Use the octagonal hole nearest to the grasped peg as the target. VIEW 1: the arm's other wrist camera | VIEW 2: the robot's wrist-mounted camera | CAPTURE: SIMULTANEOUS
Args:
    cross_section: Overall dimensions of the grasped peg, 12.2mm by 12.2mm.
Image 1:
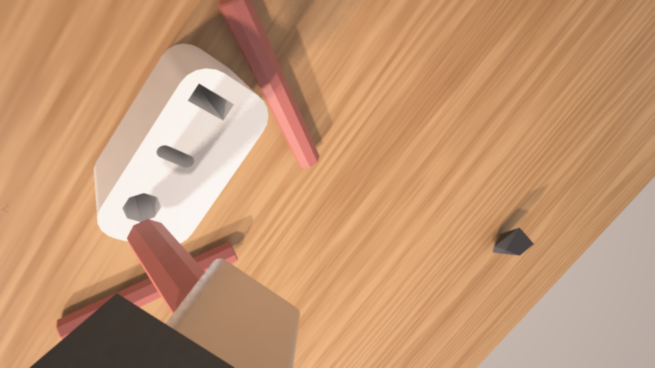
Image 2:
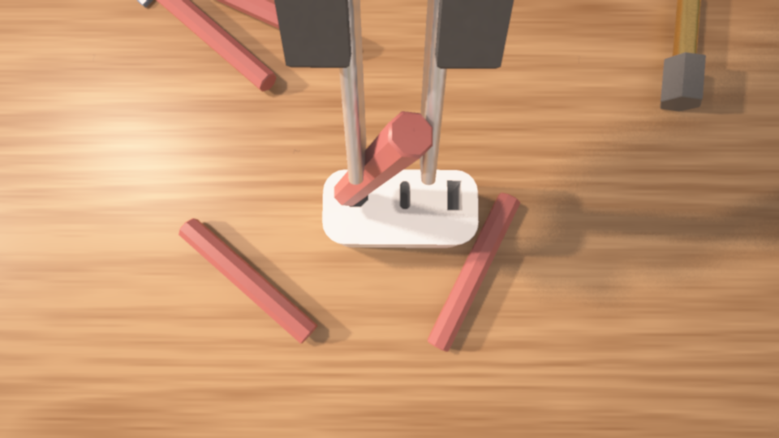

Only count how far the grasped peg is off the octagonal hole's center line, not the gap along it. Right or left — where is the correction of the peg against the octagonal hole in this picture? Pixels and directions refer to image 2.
Right

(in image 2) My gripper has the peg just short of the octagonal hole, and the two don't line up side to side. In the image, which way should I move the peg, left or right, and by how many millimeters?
Right, 3.0 mm

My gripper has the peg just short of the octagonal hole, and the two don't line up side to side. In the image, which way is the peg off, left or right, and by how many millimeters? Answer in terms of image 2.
Left, 3.0 mm

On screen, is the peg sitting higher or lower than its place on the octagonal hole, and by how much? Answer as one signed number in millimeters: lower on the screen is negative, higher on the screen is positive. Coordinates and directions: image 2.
-1.4 mm

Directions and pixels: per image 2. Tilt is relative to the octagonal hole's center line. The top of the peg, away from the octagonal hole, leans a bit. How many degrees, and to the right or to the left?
16° to the right
